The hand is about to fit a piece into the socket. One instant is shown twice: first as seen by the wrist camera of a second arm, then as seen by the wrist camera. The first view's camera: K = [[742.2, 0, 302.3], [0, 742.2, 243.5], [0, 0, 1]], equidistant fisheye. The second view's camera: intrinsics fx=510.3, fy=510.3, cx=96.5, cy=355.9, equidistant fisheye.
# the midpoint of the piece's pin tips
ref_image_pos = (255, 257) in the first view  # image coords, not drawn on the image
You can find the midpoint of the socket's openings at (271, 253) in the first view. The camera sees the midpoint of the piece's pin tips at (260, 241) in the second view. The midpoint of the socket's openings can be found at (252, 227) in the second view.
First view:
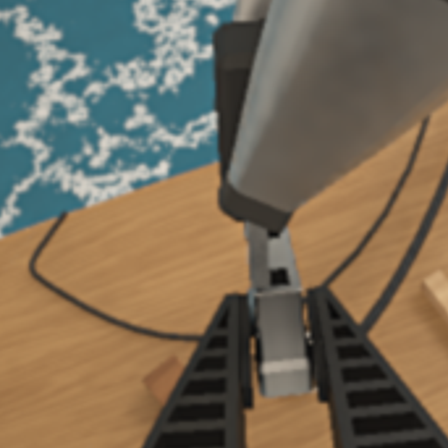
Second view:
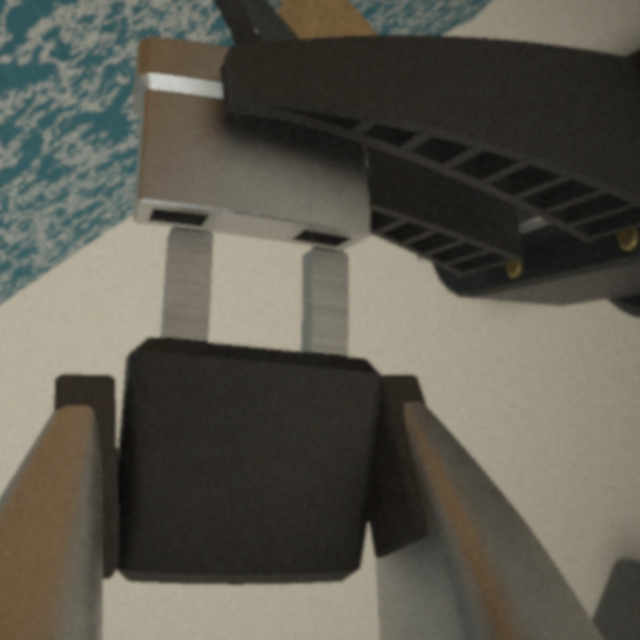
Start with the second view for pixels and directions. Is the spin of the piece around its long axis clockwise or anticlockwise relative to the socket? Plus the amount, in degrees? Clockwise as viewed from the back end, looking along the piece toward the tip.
0.0°
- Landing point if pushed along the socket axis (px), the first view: (255, 260)

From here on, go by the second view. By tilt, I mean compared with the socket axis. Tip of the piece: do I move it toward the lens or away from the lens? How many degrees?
Toward the lens, 2.6°

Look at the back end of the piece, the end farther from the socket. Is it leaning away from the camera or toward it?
Toward it
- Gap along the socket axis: 0.7 mm
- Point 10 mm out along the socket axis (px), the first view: (268, 213)

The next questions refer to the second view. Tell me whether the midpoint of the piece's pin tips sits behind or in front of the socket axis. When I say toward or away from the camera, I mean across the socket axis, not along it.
Behind
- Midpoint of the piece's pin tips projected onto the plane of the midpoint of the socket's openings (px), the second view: (260, 236)
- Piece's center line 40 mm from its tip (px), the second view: (242, 510)
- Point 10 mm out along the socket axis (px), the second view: (250, 295)
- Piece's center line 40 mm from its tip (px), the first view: (248, 82)

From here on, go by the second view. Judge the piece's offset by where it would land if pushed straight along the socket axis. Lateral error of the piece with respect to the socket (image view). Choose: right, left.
Right

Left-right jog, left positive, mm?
1.2 mm

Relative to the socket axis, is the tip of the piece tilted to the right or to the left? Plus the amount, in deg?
Left, 0.9°

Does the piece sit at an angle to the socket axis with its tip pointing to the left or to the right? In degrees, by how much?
Left, 0.9°

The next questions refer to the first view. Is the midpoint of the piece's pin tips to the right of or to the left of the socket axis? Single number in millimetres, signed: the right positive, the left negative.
-3.7
